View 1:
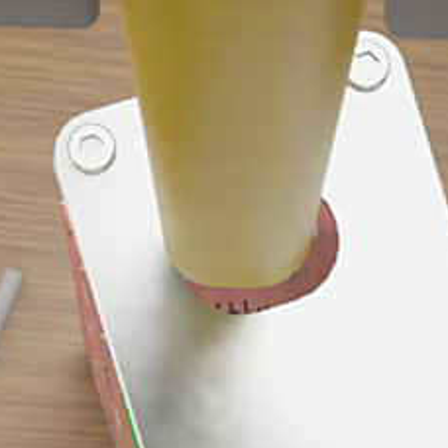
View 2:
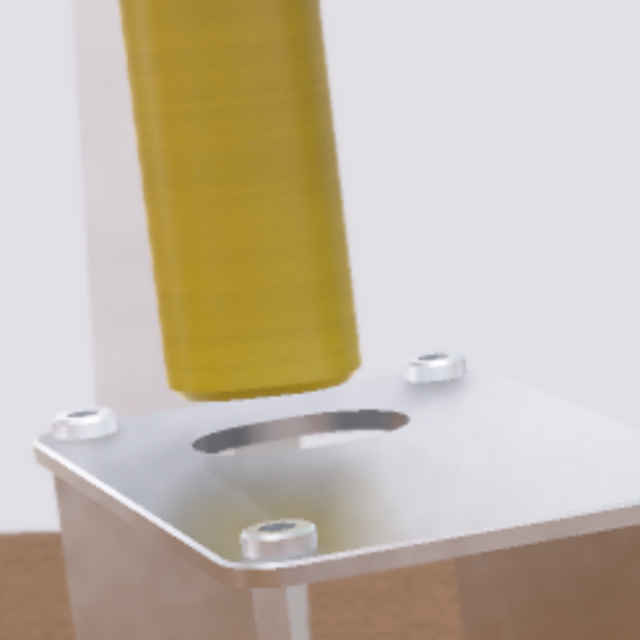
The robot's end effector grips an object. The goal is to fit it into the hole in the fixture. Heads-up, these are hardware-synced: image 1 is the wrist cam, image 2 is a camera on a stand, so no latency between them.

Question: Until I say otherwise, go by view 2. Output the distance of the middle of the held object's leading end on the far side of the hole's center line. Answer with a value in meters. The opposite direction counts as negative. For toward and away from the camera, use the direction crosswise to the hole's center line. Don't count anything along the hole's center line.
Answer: 0.0004
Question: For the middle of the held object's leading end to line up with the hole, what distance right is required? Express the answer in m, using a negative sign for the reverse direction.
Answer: 0.0030
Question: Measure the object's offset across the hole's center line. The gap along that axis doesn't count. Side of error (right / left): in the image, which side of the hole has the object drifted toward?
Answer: Left
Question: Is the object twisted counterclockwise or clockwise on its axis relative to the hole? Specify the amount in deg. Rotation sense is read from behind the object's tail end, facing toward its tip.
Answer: Clockwise, 18°
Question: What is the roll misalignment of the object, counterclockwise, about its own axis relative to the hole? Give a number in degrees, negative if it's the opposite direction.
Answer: -18
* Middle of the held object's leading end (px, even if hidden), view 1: (236, 233)
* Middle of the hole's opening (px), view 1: (258, 245)
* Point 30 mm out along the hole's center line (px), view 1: (264, 179)
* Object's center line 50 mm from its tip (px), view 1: (240, 97)
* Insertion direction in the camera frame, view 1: [-0.01, 0.00, 1.00]
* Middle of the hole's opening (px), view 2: (301, 431)
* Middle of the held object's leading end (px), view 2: (266, 386)
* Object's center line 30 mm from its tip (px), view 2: (229, 85)
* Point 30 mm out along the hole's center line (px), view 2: (265, 132)
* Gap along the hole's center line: 0.0049 m
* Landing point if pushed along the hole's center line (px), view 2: (271, 434)
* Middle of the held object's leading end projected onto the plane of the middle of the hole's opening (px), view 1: (236, 243)
